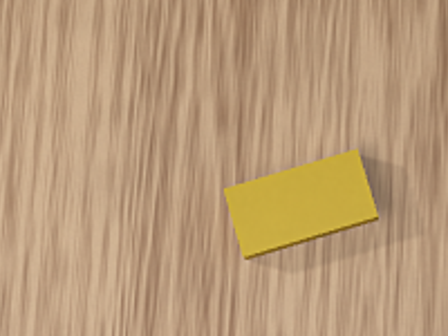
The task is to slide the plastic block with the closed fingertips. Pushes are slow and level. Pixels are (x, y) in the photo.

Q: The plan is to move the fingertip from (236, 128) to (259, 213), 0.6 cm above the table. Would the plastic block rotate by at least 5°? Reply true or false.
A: true
